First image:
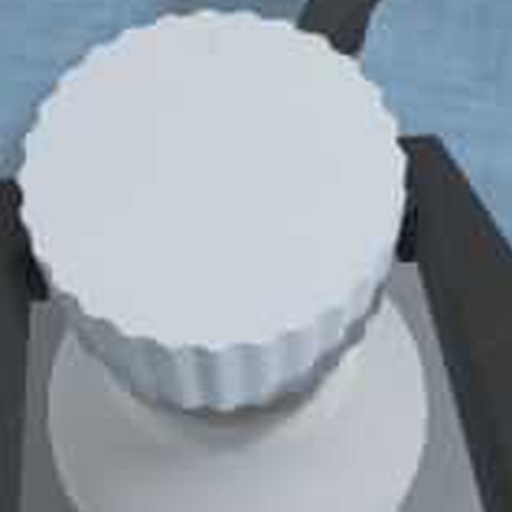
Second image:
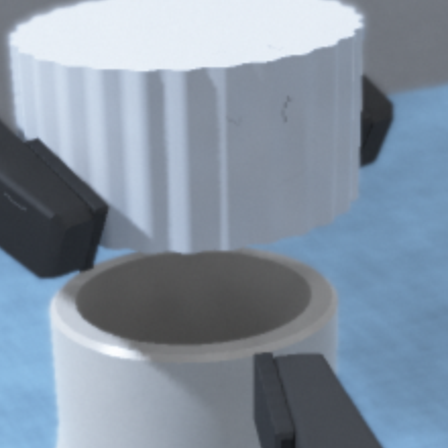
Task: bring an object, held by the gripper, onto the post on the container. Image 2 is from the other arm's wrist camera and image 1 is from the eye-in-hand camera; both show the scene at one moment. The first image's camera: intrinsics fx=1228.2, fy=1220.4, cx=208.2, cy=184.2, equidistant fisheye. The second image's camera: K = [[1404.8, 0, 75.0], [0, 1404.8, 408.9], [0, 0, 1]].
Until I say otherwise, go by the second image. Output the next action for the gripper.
It's lined up and straight, so guide it straight on.
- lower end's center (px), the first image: (219, 247)
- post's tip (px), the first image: (224, 291)
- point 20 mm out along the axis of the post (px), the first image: (218, 232)
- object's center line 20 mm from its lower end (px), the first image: (212, 178)
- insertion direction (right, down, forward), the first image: [0.05, 0.46, 0.88]
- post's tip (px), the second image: (192, 294)
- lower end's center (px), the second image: (189, 192)
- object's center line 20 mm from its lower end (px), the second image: (184, 46)
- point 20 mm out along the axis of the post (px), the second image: (188, 159)
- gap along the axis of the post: 0.0153 m
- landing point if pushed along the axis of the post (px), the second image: (192, 294)
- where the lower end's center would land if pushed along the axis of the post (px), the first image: (224, 291)
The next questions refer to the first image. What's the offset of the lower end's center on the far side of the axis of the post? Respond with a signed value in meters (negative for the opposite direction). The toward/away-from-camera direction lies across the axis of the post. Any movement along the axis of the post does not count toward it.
0.0000
